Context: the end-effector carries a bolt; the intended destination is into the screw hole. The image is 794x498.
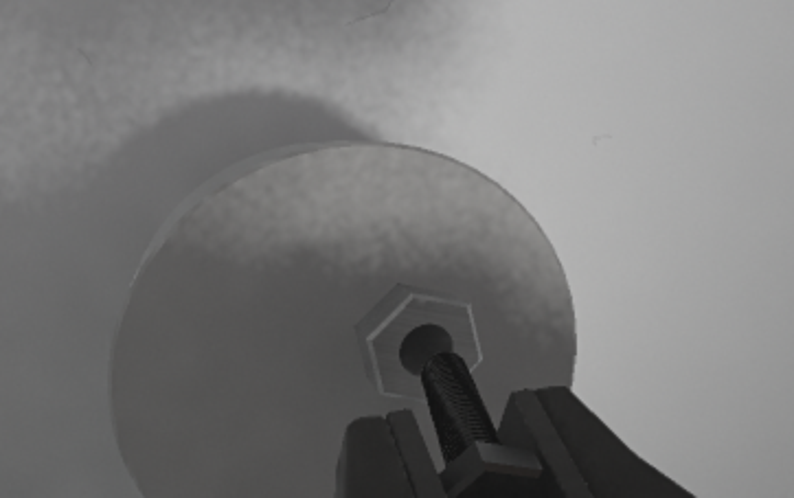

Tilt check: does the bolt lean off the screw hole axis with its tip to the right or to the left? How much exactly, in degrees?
right, 9°
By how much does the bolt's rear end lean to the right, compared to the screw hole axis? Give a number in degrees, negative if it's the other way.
-9
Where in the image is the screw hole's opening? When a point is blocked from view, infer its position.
x=426, y=350
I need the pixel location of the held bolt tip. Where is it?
x=443, y=371
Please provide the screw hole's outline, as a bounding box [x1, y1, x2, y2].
[399, 323, 453, 376]
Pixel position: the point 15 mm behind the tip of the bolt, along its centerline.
x=465, y=433
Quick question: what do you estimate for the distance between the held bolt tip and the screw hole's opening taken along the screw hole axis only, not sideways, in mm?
9 mm
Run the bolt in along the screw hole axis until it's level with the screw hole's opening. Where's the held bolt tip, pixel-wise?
x=419, y=350
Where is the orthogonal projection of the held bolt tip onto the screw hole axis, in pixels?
x=451, y=371
